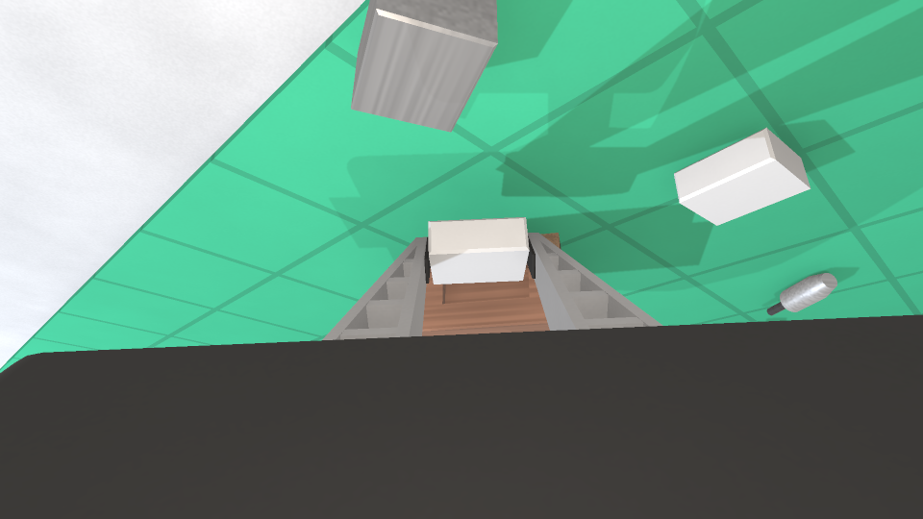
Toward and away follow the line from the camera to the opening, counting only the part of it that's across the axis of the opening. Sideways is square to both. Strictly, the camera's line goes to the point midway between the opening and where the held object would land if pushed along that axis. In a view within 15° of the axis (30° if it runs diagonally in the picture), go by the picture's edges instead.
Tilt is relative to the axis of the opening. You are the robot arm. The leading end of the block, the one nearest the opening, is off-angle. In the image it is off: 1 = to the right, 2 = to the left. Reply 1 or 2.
2
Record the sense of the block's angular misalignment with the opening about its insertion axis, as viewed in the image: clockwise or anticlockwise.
anticlockwise
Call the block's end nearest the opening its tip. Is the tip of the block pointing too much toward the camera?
No
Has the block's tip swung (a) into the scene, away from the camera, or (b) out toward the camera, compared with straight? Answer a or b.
a
